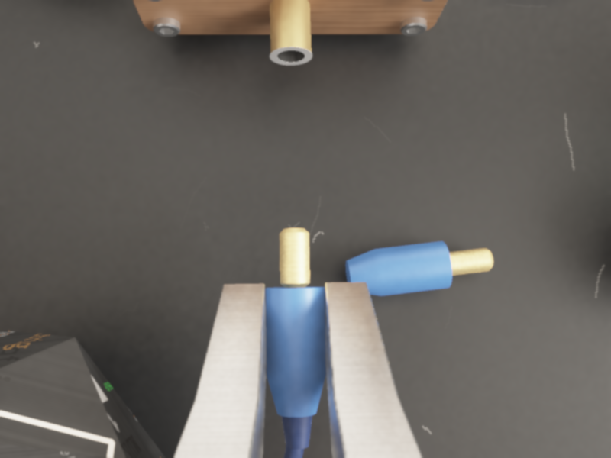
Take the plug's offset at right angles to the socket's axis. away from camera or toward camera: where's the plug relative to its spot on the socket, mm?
toward camera, 15.0 mm

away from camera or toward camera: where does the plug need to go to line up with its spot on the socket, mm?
away from camera, 15.0 mm

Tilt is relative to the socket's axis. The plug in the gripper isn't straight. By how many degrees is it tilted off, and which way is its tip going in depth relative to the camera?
5°, tip toward the camera

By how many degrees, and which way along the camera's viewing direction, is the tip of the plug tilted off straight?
5° toward the camera
